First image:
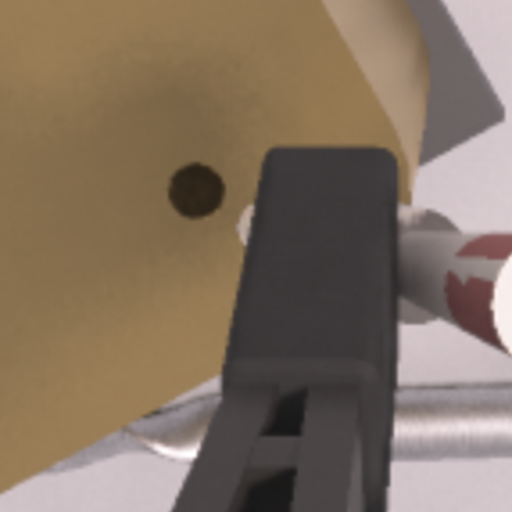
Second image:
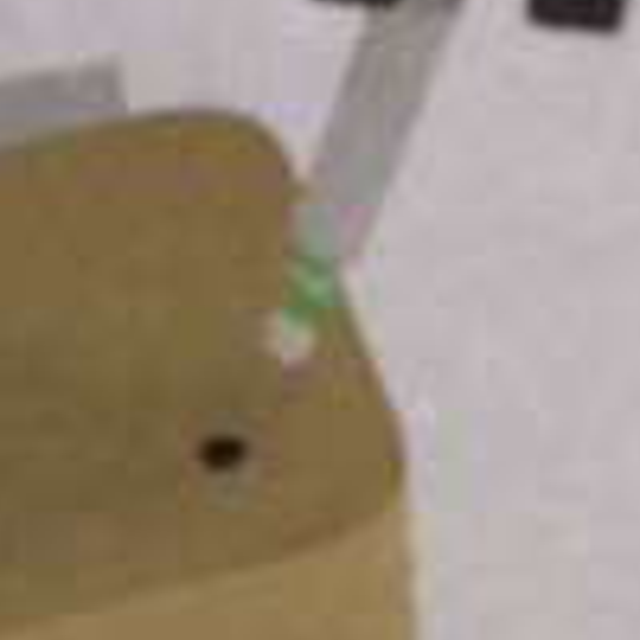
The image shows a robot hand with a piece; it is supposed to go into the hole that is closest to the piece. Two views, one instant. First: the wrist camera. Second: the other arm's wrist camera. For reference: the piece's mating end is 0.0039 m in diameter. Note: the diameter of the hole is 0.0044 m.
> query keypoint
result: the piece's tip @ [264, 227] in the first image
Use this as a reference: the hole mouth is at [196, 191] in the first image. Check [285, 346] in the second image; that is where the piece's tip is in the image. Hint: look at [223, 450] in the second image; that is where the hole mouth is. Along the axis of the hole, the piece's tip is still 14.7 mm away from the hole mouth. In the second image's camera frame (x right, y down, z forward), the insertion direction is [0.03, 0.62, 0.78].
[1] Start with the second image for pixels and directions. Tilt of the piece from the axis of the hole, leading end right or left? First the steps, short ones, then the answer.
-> Leading end at [285, 346]
30 mm back along its center line: [389, 76]
If it were straight, that would be at [256, 86]
The difference has a component of 134.4 px right
At about 12.68 px/mm, that's 134.4 / 12.68 = 10.6 mm
Its back end leans asin(10.6 / 30) = 21° that way, so its leading end points left
Answer: Left
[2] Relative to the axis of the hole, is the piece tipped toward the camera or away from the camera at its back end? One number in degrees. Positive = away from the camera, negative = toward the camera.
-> 3
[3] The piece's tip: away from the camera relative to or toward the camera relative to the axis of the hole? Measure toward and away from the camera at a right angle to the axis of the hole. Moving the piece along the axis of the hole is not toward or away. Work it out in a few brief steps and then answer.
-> The second image: leading end at [285, 346], hole at [223, 450]
The first image: leading end at [264, 227], hole at [196, 191]
Let g be the gap along the axis, d the offset away from the second image's camera, and s the offset to the right in the second image
s ≈ 6.6 mm
In the second image it looks 8.3 mm out along the axis: 0.65 g + 0.76 d - 0.02 s = 8.3
In the first image it looks -0.1 mm out along the axis: 0.25 g - 0.63 d - 0.74 s = -0.1
Solving: g = 14.9 mm, d = -1.7 mm
Answer: Toward
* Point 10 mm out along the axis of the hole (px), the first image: [180, 220]
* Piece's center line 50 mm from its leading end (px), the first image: [474, 281]
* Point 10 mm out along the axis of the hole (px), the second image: [212, 377]
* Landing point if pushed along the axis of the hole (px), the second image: [297, 455]
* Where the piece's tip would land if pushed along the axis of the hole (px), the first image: [282, 183]
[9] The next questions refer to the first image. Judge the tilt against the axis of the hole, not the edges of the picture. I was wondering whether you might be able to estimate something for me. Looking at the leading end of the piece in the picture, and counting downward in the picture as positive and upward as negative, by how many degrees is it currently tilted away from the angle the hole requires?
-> +9°
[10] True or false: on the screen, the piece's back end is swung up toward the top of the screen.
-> True
